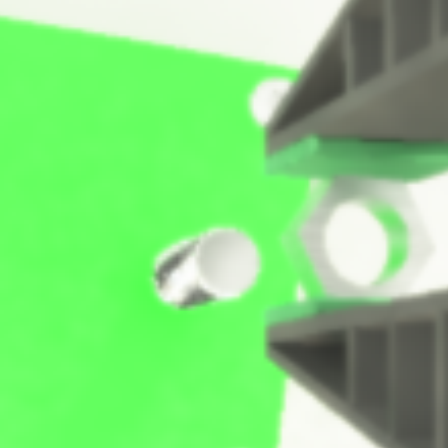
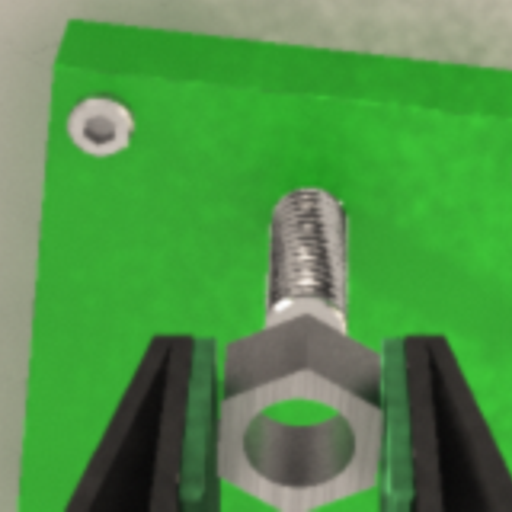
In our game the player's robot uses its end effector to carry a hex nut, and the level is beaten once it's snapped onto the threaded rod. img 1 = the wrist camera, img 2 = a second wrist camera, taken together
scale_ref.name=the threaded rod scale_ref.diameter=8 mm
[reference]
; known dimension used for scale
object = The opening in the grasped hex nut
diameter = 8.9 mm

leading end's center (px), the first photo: (346, 247)
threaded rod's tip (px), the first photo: (227, 261)
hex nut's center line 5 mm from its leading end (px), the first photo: (362, 242)
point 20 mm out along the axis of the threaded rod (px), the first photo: (284, 241)
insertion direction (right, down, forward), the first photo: [-0.25, 0.01, 0.97]
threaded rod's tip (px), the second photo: (305, 332)
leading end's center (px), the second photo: (300, 383)
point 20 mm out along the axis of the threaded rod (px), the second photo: (300, 492)
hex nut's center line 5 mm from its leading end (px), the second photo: (299, 427)
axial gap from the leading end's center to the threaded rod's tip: 16.4 mm
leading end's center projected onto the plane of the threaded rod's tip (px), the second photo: (304, 261)
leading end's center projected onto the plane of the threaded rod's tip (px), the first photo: (295, 263)

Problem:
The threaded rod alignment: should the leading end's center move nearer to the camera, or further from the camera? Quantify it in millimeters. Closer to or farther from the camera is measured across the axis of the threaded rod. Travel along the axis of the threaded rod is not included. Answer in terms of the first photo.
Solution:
nearer, 7.5 mm

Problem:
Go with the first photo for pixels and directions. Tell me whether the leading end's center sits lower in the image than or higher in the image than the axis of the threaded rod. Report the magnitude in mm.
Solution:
lower, 2.5 mm

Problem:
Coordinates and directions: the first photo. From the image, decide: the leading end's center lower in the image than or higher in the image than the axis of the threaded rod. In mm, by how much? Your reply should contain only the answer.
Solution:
lower, 2.5 mm
